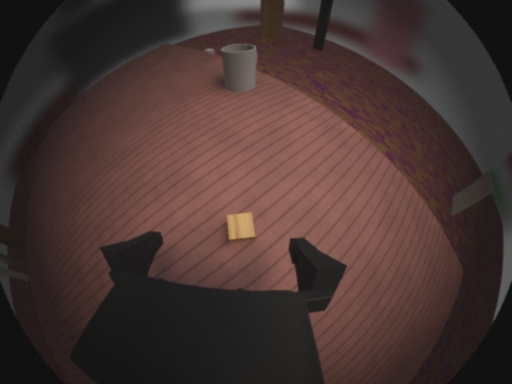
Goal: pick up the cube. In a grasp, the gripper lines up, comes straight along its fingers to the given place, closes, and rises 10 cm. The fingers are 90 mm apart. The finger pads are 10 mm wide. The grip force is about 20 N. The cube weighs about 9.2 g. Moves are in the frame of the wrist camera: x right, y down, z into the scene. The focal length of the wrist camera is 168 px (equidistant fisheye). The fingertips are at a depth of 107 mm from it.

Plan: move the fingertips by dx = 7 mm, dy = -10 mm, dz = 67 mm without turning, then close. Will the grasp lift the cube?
Yes.

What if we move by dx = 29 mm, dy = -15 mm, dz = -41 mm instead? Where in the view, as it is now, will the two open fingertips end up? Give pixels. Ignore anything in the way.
(167, 233) and (363, 233)

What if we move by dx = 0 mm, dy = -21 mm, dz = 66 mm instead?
(192, 203) and (277, 205)

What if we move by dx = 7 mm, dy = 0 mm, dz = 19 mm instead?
(181, 232) and (293, 235)

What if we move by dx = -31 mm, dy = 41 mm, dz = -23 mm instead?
(124, 290) and (241, 314)
